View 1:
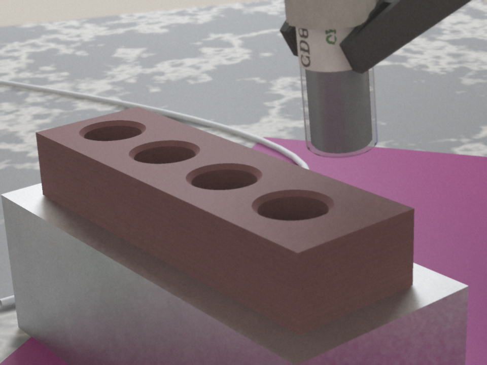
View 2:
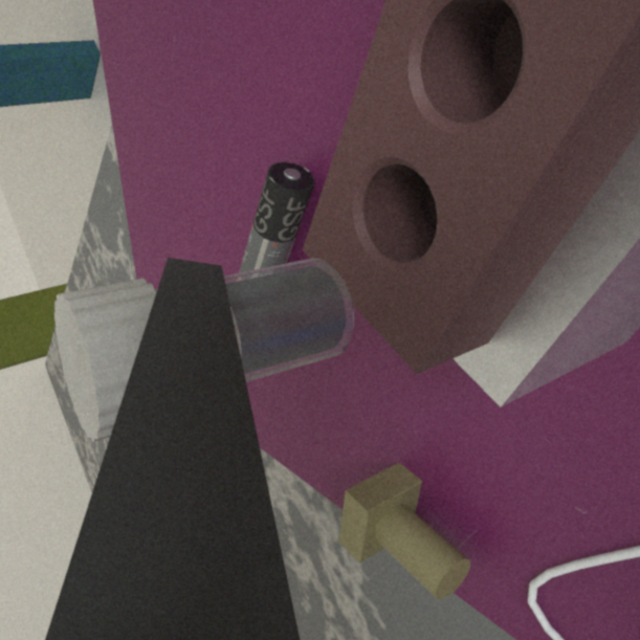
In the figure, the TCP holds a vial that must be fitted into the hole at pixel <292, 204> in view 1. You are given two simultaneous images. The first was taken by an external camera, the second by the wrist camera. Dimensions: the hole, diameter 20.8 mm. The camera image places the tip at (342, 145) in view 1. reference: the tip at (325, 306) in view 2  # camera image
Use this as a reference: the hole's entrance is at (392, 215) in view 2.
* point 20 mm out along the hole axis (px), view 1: (291, 138)
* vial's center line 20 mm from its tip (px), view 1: (337, 77)
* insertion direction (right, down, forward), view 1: [0.04, 0.93, 0.36]
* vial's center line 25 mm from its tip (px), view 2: (214, 333)
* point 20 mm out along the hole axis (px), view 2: (316, 234)
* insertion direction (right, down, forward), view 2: [0.84, -0.26, 0.47]
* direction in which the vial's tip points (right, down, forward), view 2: [0.88, -0.21, 0.43]
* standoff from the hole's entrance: 19.2 mm
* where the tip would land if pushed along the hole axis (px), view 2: (394, 284)
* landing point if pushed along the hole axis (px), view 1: (342, 209)
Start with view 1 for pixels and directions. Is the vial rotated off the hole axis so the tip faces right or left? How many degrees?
3.3° right
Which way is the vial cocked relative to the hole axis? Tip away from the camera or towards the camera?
away
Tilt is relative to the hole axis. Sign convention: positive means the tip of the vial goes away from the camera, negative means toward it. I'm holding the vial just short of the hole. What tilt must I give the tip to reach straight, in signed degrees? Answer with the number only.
-2.8
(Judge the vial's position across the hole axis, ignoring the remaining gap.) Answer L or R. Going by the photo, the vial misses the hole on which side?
R
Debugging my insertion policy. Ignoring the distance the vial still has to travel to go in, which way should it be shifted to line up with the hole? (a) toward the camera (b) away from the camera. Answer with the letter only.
b
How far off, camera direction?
4.2 mm too close to the camera.
